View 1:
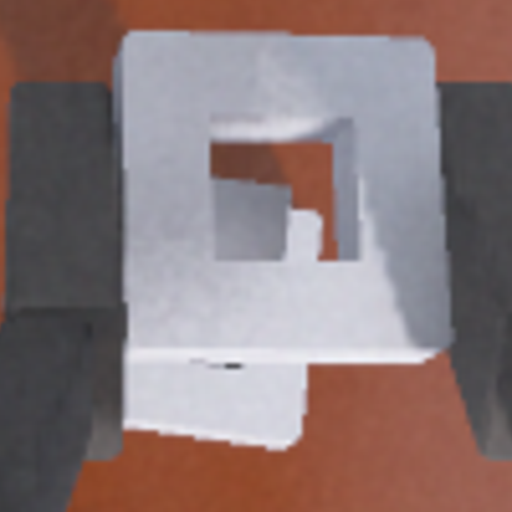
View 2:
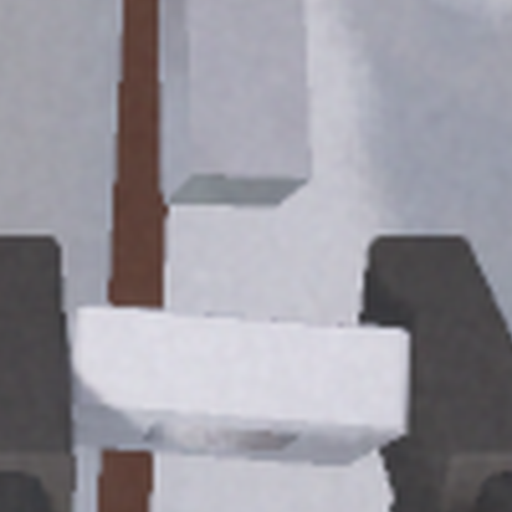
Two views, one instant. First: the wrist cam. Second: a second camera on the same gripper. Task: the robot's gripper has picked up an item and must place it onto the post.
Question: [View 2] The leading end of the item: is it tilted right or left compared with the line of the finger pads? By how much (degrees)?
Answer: right, 5°
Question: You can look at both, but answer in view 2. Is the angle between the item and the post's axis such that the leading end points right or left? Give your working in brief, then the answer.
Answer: Leading end at [223, 345]
10 mm back along its center line: [217, 463]
If it were straight, that would be at [226, 464]
The difference has a component of 9.3 px left
At about 12.18 px/mm, that's 9.3 / 12.18 = 0.8 mm
Its back end leans asin(0.8 / 10) = 5° that way, so its leading end points right
Final answer: right
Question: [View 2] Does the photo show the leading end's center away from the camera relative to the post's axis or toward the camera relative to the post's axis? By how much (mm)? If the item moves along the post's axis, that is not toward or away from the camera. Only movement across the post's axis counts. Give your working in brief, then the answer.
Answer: View 2: leading end at [223, 345], post at [235, 191]
View 1: leading end at [265, 209], post at [230, 234]
Let g be the gap along the axis, d the offset away from view 2's camera, and s the offset to the right in view 2
s ≈ -1.5 mm
In view 2 it looks 12.9 mm out along the axis: 0.97 g + 0.24 d = 12.9
In view 1 it looks 3.2 mm out along the axis: 0.24 g + 0.81 d - 0.54 s = 3.2
Solving: g = 13.6 mm, d = -1.1 mm
Final answer: toward, 1.1 mm
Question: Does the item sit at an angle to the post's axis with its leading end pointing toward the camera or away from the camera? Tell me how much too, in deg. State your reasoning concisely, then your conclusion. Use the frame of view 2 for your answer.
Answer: If it were straight, the item would be seen about 81° from end-on
It's seen about 79° from end-on
Its back end leans 81 - 79 = 2° toward the camera, so its leading end points away from the camera
Final answer: away, 2°
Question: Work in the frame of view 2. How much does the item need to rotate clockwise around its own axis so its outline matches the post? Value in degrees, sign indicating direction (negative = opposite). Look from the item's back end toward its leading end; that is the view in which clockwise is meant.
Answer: +8
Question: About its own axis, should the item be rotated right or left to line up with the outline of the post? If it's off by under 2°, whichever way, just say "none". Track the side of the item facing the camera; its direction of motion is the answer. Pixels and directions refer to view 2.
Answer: right
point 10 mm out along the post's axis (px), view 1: [242, 209]
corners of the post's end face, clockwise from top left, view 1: [180, 172], [292, 188], [280, 297], [167, 281]
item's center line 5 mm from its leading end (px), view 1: [277, 195]
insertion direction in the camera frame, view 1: [0.00, 0.31, 0.95]
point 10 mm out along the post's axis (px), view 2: [239, 305]
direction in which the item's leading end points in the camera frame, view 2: [0.08, -0.97, 0.24]
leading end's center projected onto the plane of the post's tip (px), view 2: [218, 188]
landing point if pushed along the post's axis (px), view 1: [247, 243]
